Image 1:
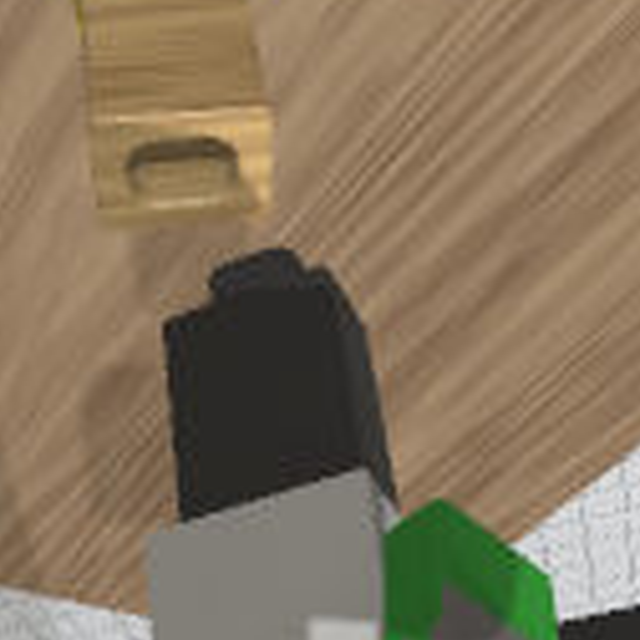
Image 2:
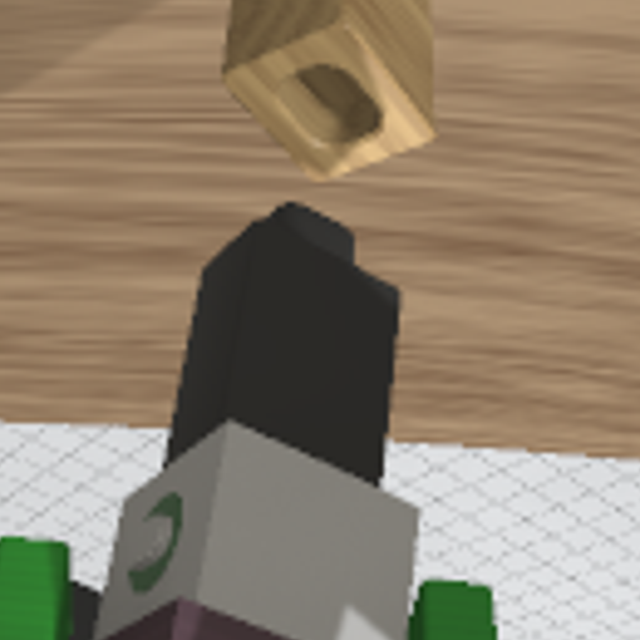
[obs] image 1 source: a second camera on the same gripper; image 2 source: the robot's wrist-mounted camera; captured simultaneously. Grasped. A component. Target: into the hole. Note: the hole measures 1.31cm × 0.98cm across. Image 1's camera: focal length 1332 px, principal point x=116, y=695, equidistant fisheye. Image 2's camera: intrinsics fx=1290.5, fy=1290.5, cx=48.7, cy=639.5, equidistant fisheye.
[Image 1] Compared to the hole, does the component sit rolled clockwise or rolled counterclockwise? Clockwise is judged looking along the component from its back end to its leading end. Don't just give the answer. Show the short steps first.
Across its leading end, its midline runs from x=216, y=289 to x=299, y=259
Matched to the hole, that would run from x=212, y=277 to x=302, y=271
So it's rolled about 24° counterclockwise
Answer: counterclockwise
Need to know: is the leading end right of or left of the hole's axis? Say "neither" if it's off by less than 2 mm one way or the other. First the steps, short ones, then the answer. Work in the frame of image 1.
Leading end at x=257, y=274, hole at x=183, y=173
Gap along the axis ≈ 11.1 mm
Pushed straight in, it lands at x=247, y=213
Its miss has a component of 58.5 px right
Scale that way ≈ 8.13 px/mm
Offset = 58.5 / 8.13 = 7.2 mm
Answer: right
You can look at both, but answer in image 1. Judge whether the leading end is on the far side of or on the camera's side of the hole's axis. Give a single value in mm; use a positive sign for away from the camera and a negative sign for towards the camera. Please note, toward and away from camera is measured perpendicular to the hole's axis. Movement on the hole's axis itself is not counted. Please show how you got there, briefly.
Image 1: leading end at x=257, y=274, hole at x=183, y=173
Image 2: leading end at x=308, y=231, hole at x=329, y=108
Let g be the gap along the axis, d the offset away from image 1's camera, and s the offset to the right in image 1
s ≈ 7.2 mm
In image 1 it looks 13.2 mm out along the axis: 0.66 g + 0.75 d - 0.02 s = 13.2
In image 2 it looks -1.7 mm across the axis (right is positive): -0.77 d + 0.63 s = -1.7
Solving: g = 11.0 mm, d = 8.1 mm
Answer: 8.1
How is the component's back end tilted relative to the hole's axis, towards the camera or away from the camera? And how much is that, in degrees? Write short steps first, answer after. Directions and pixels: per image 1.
Leading end at x=257, y=274
30 mm back along its center line: x=287, y=484
If it were straight, that would be at x=287, y=474
The difference has a component of 9.9 px away from the camera
At about 5.35 px/mm, that's 9.9 / 5.35 = 1.9 mm
Its back end leans asin(1.9 / 30) = 4° that way, so its leading end points towards the camera
Answer: 4° away
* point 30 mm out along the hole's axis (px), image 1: x=204, y=356
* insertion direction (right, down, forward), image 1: [-0.05, -0.89, 0.45]
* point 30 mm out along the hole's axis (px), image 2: x=317, y=296
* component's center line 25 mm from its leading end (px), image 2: x=283, y=399
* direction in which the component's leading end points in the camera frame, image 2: [0.21, -0.92, 0.33]
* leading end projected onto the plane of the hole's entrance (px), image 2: x=312, y=168
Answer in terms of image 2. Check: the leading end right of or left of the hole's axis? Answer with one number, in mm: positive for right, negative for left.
-1.6
